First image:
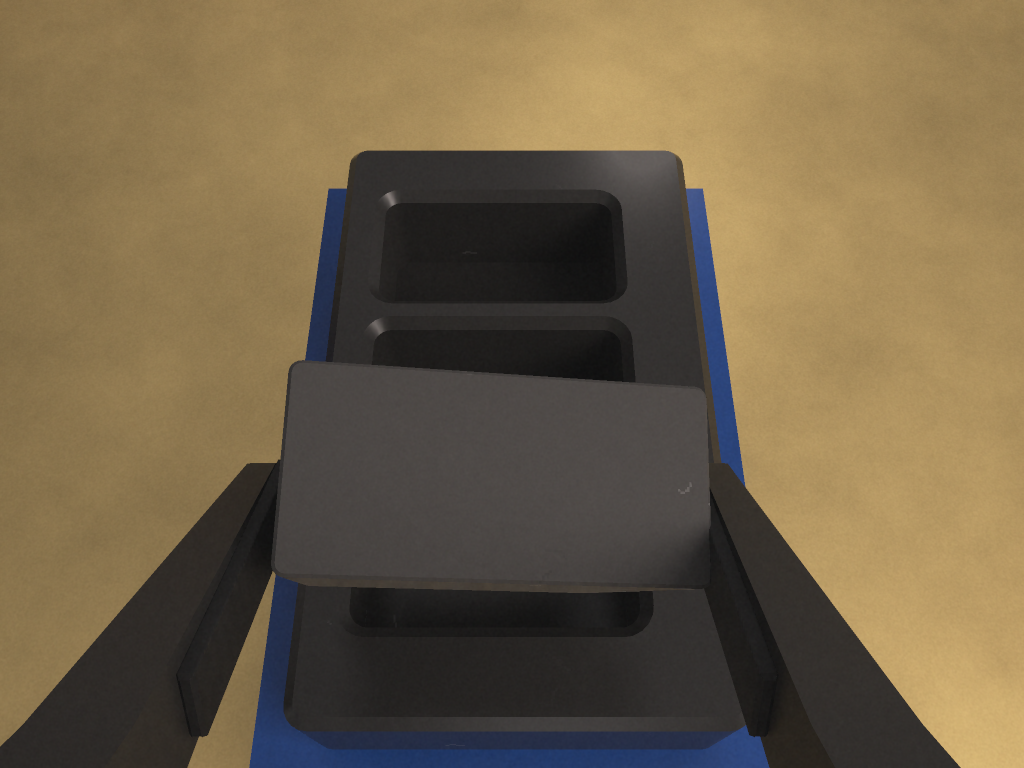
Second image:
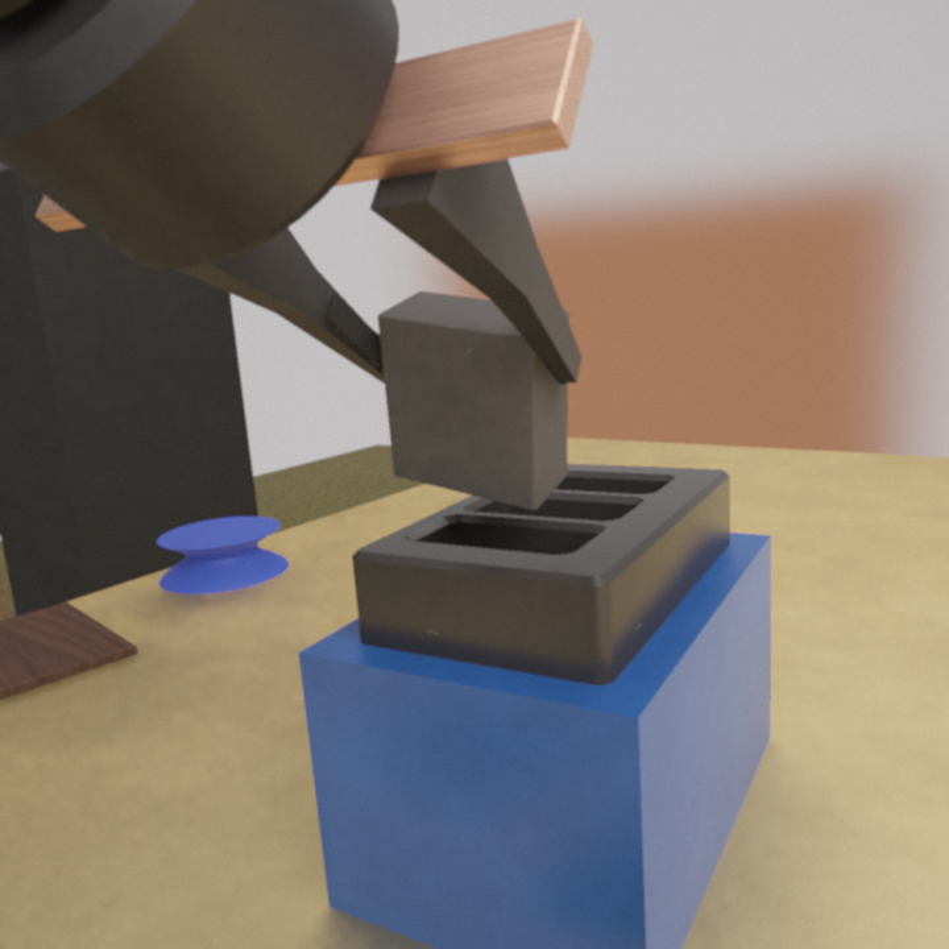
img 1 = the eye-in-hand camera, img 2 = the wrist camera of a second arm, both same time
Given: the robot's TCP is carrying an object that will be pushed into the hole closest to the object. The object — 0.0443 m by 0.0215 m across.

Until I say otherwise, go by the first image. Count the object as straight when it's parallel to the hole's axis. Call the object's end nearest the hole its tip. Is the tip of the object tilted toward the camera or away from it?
away
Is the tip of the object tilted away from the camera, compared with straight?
Yes
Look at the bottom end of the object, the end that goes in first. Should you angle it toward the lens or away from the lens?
toward
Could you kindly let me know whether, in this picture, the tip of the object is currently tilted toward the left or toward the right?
The tip is tilted toward the left.
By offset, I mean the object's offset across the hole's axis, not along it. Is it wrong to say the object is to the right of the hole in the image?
Yes
